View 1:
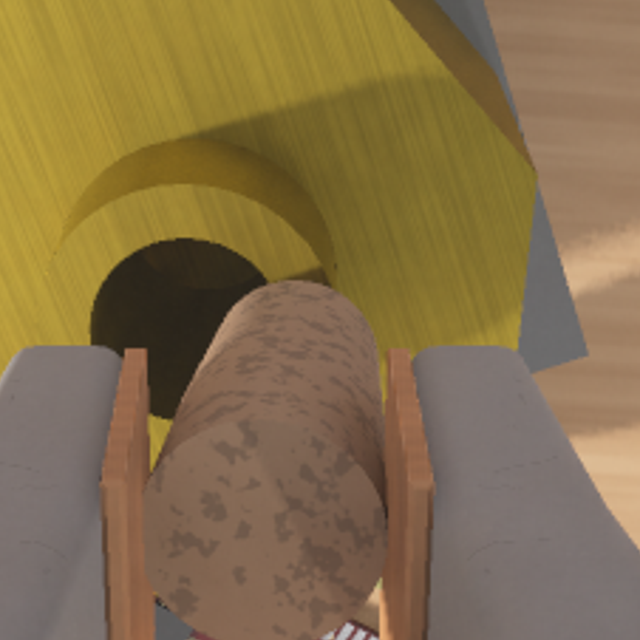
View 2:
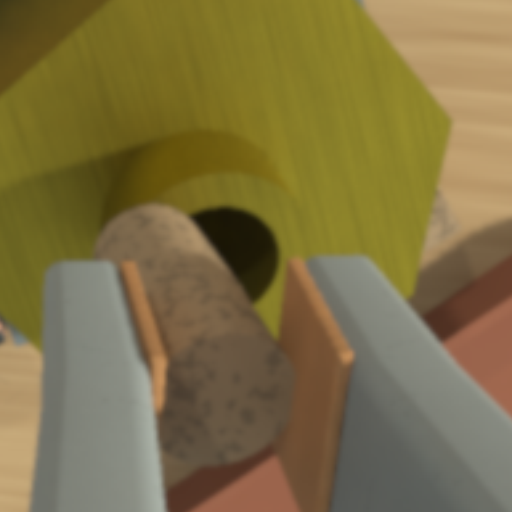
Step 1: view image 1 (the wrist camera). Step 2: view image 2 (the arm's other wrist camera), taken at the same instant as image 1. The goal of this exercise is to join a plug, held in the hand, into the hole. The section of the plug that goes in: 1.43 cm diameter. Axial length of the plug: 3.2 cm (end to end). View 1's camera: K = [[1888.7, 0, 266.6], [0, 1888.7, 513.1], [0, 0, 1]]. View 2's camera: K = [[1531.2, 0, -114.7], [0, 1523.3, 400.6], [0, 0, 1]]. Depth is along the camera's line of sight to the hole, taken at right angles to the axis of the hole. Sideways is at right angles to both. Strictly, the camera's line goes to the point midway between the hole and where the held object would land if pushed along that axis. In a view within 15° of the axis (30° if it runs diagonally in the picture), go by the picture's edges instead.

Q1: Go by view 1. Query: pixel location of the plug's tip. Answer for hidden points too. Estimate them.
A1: [296, 359]
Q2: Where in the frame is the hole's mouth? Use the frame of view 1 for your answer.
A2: [187, 332]
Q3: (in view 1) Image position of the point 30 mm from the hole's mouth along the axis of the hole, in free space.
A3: [157, 499]
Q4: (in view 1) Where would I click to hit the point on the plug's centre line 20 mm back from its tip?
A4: [276, 460]
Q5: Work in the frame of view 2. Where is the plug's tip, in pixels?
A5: [146, 253]
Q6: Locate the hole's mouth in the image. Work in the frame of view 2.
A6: [216, 264]
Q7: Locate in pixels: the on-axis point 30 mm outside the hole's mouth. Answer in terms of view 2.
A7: [278, 396]
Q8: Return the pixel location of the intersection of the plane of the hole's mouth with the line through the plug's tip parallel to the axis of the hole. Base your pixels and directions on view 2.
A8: [146, 251]
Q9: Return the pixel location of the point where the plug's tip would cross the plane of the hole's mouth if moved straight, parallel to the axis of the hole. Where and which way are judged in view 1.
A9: [296, 356]
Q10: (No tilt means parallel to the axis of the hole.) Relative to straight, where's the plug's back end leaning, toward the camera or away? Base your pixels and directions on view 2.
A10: It's leaning away from the camera.
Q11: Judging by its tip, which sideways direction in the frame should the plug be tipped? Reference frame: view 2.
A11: Right
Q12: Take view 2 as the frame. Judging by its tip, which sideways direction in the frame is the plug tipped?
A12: Left
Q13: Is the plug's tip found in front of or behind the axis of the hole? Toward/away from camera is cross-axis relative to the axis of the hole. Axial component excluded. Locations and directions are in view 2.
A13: In front
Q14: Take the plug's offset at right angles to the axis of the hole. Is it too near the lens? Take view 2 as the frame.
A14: Yes
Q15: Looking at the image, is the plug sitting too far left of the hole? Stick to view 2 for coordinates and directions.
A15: Yes
